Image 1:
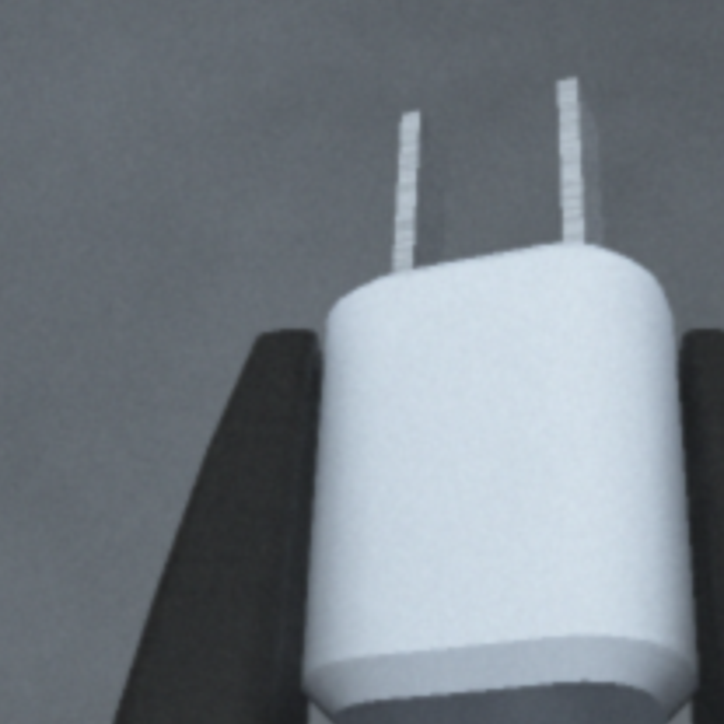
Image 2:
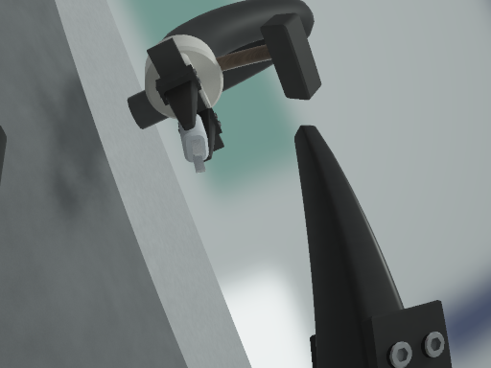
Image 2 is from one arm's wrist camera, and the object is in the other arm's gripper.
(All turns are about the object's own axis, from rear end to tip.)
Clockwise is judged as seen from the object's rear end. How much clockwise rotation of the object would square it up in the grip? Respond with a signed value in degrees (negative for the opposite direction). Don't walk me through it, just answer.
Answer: +17

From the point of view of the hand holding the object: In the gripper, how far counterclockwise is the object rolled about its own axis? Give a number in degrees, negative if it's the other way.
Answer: +17
